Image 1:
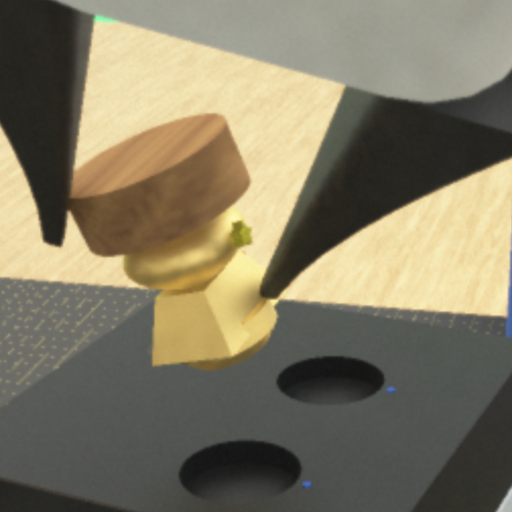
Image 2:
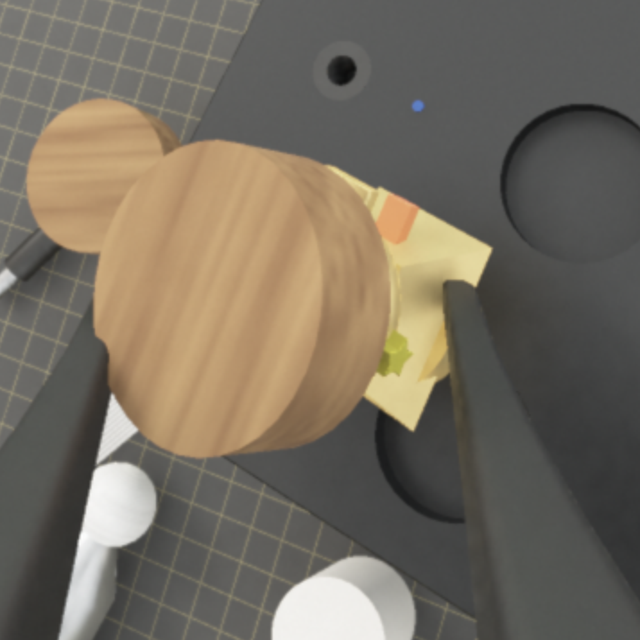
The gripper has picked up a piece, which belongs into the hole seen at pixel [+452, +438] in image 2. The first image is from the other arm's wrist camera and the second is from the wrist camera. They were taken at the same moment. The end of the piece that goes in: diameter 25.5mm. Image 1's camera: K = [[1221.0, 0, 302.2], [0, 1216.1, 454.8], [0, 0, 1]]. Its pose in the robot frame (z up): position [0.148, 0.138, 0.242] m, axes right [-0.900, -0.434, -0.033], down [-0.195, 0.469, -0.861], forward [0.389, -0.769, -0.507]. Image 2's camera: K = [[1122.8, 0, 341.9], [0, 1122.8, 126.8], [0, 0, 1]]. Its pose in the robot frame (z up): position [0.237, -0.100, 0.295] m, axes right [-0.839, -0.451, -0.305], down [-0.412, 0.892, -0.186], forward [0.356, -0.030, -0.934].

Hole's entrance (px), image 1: (240, 470)
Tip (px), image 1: (232, 348)
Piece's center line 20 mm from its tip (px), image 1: (198, 274)
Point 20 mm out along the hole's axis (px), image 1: (234, 392)
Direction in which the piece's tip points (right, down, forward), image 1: [0.36, 0.80, 0.49]
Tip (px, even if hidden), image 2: (418, 306)
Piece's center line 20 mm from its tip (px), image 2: (342, 302)
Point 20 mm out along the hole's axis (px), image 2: (425, 447)
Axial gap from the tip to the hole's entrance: 20.5 mm
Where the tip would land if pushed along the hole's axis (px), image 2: (446, 310)
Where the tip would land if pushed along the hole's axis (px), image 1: (237, 424)
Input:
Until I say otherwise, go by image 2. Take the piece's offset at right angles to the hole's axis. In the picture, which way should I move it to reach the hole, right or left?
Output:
right
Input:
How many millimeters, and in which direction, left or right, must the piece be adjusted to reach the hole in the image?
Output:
0.7 mm, right
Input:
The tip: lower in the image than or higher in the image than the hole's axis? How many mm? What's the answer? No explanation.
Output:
Higher, 21.6 mm
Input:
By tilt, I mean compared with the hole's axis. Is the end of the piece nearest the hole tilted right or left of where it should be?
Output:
right
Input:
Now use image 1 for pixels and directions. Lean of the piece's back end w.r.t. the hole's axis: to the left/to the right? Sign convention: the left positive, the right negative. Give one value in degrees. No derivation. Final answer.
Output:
+19
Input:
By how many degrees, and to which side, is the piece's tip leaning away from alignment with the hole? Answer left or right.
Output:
19 degrees, right
